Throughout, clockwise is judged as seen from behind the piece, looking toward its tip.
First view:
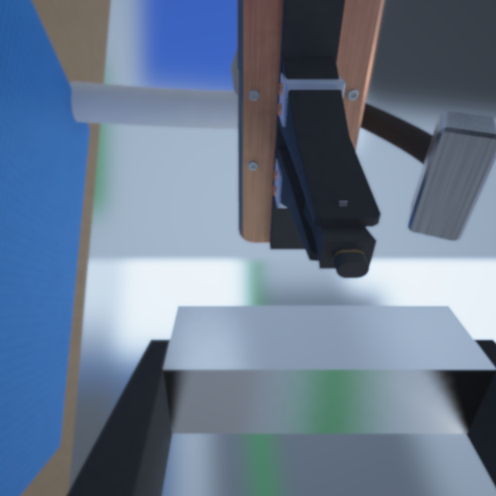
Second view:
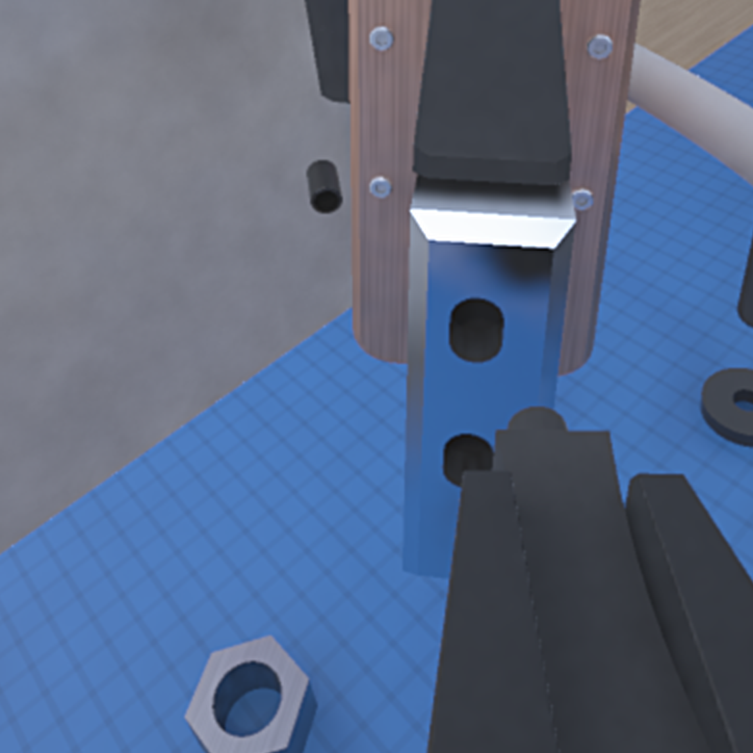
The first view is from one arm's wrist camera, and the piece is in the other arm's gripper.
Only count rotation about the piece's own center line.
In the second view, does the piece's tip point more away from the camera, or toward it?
away
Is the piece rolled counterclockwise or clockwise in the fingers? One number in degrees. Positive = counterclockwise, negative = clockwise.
0
